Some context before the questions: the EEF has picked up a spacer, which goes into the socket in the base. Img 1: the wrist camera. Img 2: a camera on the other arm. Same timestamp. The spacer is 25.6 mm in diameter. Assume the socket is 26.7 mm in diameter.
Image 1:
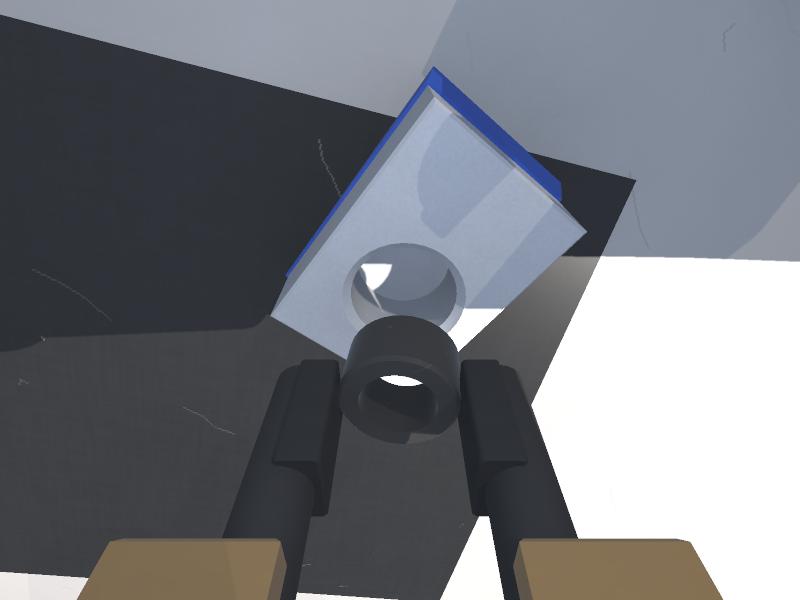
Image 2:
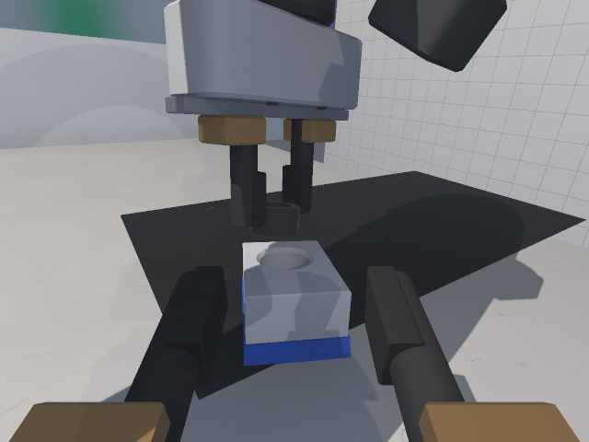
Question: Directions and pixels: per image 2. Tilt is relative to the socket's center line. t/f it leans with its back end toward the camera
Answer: false
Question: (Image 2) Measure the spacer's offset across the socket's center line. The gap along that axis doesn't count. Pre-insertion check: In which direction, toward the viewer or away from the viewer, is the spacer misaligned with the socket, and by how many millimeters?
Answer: Away from the viewer, 5.9 mm
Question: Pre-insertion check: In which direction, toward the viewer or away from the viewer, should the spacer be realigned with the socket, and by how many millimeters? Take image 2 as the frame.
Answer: Toward the viewer, 5.9 mm
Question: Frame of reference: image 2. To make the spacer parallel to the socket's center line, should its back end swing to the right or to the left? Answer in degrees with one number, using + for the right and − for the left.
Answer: -2.7
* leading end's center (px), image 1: (403, 360)
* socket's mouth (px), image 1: (403, 299)
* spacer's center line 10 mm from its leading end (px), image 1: (399, 391)
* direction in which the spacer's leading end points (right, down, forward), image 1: [0.09, -0.55, 0.83]
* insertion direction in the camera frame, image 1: [0.00, -0.52, 0.85]
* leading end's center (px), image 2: (274, 230)
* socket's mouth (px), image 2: (285, 257)
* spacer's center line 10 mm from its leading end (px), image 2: (275, 212)
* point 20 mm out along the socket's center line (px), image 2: (285, 221)
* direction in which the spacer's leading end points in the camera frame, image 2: [-0.07, 0.98, 0.20]
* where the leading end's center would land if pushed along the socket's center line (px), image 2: (274, 253)
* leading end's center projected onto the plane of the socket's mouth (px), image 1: (403, 327)
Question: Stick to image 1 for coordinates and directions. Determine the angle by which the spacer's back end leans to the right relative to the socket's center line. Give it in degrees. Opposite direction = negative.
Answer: -5.5
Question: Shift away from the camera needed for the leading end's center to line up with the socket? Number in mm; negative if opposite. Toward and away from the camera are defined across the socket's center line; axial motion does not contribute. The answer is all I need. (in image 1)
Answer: -8.4
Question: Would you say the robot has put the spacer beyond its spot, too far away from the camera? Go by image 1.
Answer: Yes
